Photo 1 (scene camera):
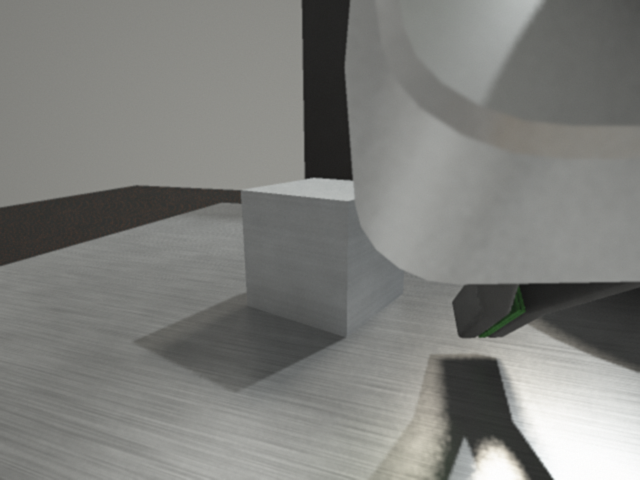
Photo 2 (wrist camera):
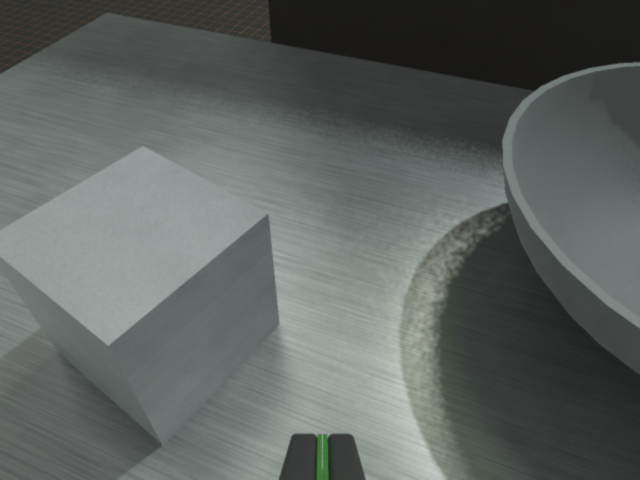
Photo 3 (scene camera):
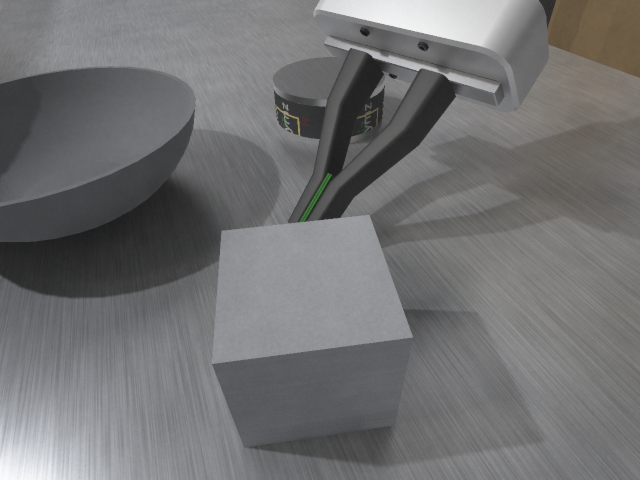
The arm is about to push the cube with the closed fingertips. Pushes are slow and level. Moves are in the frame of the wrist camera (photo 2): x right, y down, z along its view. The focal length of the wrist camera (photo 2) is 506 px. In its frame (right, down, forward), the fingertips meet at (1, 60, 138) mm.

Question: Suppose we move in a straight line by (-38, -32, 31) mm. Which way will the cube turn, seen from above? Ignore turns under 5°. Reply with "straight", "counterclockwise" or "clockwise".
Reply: counterclockwise
